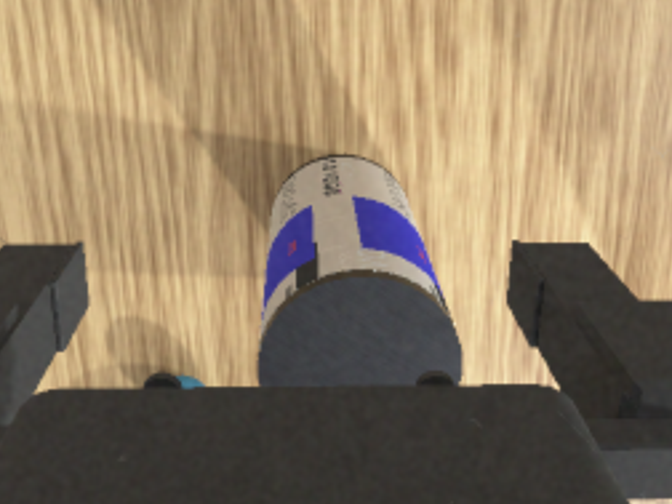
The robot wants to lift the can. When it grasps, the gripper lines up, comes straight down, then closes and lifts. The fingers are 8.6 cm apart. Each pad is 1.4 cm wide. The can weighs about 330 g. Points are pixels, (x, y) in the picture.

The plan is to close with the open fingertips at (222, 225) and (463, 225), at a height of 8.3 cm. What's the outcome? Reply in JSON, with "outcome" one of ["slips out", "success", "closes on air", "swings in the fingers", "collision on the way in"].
{"outcome": "slips out"}
